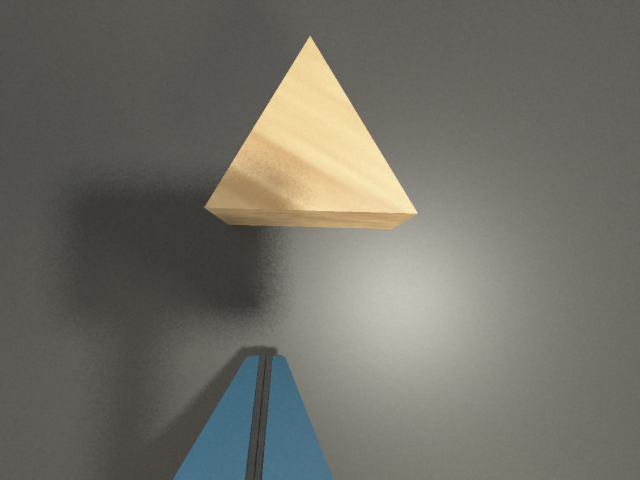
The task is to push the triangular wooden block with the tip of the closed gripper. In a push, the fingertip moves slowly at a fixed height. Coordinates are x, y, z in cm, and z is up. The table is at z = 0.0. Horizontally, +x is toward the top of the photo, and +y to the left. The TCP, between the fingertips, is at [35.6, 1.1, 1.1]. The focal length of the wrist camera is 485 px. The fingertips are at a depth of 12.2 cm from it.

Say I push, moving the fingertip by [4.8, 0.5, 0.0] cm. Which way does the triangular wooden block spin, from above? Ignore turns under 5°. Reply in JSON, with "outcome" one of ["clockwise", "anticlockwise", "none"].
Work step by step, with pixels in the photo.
The push goes from [266, 361] to [250, 174].
In the photo, it goes mostly up.
The center of mass is at [310, 168].
The push's line passes left of the center of mass.
Pushing up, left of the center of mass, turns it clockwise.
Answer: {"outcome": "clockwise"}

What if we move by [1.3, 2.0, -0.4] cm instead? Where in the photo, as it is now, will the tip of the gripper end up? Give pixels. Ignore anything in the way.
[192, 309]

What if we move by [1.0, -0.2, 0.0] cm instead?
[275, 322]

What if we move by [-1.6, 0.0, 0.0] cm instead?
[266, 428]
